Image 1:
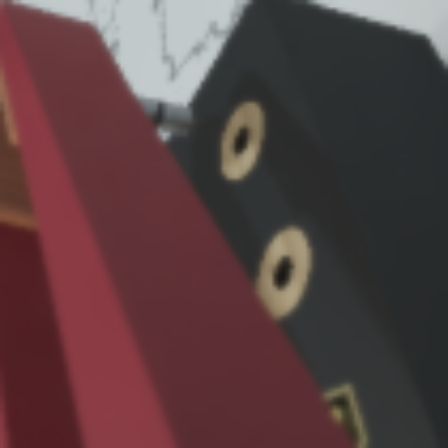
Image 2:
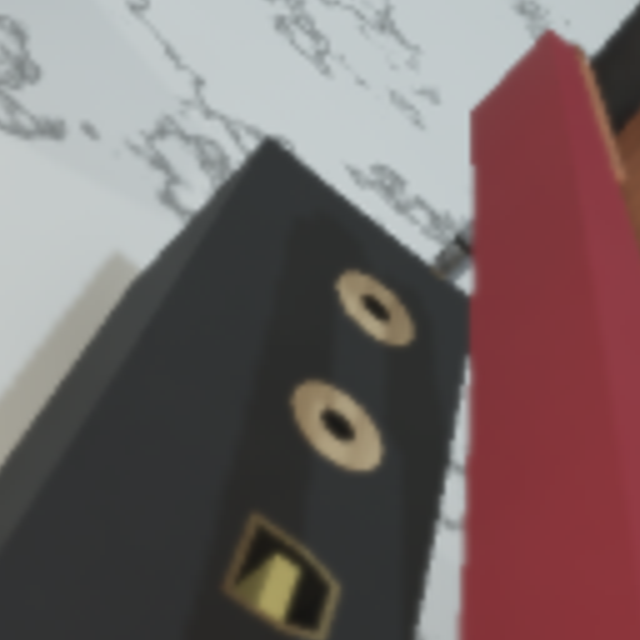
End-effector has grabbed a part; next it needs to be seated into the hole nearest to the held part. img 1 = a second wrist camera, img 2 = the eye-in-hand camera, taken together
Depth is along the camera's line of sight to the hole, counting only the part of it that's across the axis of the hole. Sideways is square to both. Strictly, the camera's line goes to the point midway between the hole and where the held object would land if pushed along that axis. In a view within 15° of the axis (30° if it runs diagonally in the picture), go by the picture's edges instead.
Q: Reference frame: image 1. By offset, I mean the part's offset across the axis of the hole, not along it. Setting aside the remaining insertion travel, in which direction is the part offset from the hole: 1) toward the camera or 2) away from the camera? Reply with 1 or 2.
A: 1
